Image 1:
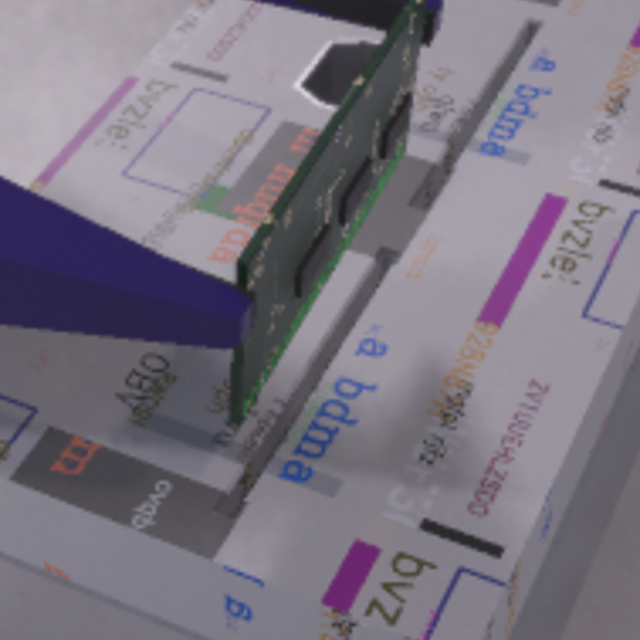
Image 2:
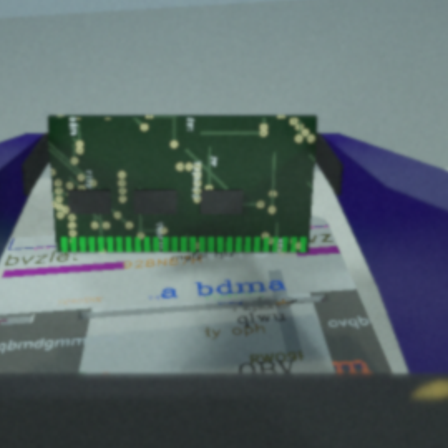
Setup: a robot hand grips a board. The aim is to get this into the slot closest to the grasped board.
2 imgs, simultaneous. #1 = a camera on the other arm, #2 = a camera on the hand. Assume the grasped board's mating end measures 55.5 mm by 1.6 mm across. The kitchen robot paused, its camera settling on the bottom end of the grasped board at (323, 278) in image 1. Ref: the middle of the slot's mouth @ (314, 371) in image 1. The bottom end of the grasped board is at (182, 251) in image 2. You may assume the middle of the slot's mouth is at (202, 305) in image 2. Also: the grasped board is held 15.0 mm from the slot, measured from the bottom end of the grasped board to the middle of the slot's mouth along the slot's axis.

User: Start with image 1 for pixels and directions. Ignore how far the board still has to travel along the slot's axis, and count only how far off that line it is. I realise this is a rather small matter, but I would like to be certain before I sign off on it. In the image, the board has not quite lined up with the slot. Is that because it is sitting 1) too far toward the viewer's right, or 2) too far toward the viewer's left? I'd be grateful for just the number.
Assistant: 1
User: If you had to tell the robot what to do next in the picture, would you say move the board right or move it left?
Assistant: I'd say move it left.
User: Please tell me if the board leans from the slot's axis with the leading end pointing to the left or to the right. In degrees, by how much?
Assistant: left, 3 degrees
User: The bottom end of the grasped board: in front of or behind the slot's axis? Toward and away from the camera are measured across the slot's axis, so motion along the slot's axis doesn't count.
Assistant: behind
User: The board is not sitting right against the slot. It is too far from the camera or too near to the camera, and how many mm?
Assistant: Too far from the camera, by 3.2 mm.
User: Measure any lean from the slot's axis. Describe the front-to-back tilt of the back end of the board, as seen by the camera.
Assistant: Leaning toward the camera
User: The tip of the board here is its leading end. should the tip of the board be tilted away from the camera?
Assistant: no
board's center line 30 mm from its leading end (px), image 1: (339, 120)
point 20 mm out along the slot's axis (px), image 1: (316, 266)
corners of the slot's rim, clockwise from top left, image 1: (382, 249), (397, 254), (233, 515), (217, 509)
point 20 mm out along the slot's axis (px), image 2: (195, 230)
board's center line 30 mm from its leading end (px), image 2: (182, 120)
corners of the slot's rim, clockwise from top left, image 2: (81, 310), (323, 293), (326, 300), (80, 317)
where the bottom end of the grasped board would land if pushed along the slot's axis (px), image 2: (187, 307)
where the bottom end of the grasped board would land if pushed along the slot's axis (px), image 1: (321, 356)
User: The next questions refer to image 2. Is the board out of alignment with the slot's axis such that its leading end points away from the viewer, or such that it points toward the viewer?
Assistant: toward
